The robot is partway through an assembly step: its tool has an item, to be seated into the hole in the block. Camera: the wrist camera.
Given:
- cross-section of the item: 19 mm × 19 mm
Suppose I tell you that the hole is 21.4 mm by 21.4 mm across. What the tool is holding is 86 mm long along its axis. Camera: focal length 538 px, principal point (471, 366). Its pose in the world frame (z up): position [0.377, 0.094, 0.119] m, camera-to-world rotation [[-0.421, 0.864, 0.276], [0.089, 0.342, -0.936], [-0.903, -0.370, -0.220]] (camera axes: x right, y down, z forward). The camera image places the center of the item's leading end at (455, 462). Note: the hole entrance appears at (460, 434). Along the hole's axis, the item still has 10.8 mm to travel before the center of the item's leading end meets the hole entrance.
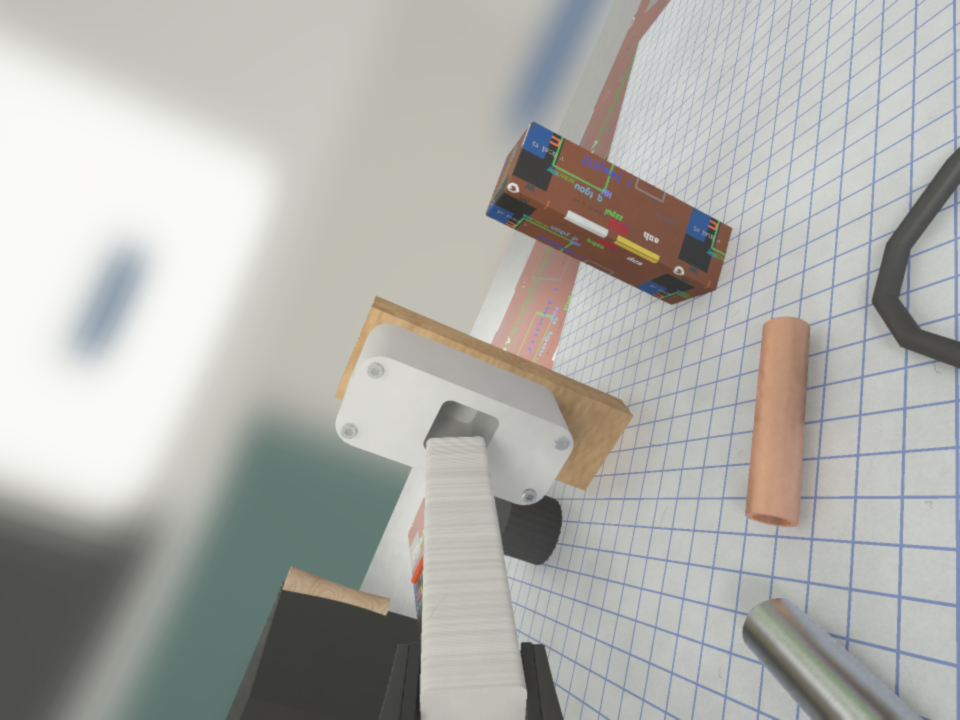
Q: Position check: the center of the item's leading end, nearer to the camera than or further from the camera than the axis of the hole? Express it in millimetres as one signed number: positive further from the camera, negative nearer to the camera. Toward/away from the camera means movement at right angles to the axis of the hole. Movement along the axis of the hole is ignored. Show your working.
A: Tip at (455, 462), hole at (460, 434)
Gap along the axis ≈ 10.8 mm
Pushed straight in, it lands at (454, 445)
Its miss has a component of 10.5 px further from the camera
Scale that way ≈ 2.5 px/mm
Offset = 10.5 / 2.5 = 4.2 mm
Final answer: +4.2
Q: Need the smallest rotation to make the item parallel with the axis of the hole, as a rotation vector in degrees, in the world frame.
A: [0, 0, 0]
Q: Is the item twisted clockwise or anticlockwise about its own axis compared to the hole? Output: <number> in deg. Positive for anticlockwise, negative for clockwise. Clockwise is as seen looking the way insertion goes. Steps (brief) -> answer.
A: Across its tip, its midline runs from (427, 463) to (484, 461)
Matched to the hole, that would run from (429, 452) to (481, 471)
So it's rolled about 25° anticlockwise
Final answer: +25
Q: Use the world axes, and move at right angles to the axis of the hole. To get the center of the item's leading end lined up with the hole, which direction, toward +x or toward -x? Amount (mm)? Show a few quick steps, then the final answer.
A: Move to the right ≈ 2.4 mm, along [-0.48, 0.03, -0.88]
Move further from the camera ≈ -4.2 mm, along [0.88, -0.05, -0.48]
x: 2.4 × -0.48 + -4.2 × 0.88 = -4.8 mm
Final answer: 4.8 mm -x
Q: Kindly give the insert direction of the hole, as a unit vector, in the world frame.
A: [-0.06, -1.00, 0.00]
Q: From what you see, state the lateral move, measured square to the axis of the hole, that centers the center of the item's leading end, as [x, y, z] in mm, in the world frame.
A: [-4.8, 0.3, -0.1]
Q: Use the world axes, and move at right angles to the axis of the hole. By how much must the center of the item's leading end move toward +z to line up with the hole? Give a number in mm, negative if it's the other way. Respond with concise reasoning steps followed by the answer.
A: Move to the right ≈ 2.4 mm, along [-0.48, 0.03, -0.88]
Move further from the camera ≈ -4.2 mm, along [0.88, -0.05, -0.48]
z: 2.4 × -0.88 + -4.2 × -0.48 = -0.1 mm
Final answer: -0.1
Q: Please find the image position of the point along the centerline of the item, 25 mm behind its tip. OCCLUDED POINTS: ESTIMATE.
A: (459, 510)
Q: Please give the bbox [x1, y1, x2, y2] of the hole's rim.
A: [420, 397, 502, 468]
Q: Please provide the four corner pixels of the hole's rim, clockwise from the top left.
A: (445, 397), (502, 419), (475, 468), (420, 448)
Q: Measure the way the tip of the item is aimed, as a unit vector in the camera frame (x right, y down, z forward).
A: [-0.06, -0.39, 0.92]
